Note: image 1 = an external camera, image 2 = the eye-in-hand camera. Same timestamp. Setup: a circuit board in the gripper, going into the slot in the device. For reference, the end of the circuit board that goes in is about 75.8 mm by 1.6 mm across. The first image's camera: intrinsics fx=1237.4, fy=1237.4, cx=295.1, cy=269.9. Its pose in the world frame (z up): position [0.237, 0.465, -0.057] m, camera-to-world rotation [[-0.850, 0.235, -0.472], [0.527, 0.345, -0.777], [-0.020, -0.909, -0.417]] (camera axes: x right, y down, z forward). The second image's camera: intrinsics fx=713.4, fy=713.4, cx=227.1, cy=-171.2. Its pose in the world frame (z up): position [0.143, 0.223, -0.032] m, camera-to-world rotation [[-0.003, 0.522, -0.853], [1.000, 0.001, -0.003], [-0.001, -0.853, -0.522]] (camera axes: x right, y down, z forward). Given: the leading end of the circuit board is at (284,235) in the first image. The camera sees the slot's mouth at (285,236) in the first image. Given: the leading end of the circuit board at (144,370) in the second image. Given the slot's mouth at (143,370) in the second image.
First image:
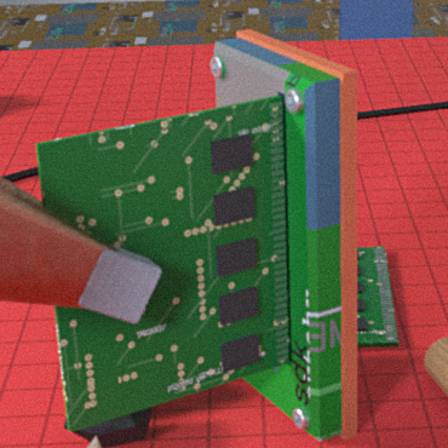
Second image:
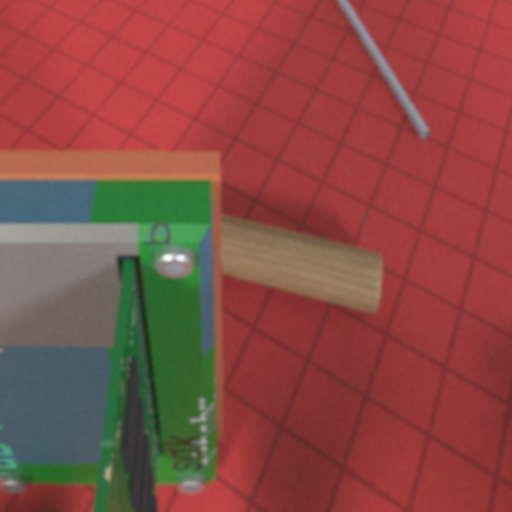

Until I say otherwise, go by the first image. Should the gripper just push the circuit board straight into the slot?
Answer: Yes. It's lined up and straight, so push it straight in.
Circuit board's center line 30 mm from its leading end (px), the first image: (183,261)
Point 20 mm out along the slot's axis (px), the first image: (218,253)
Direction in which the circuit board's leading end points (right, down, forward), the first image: [0.85, -0.24, 0.47]
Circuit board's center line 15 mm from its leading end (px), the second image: (134,477)
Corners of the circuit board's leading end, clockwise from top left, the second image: (124,264), (134,264), (158,450), (150,450)
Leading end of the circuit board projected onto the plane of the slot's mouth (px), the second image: (144,369)
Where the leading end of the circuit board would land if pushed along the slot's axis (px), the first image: (285,234)
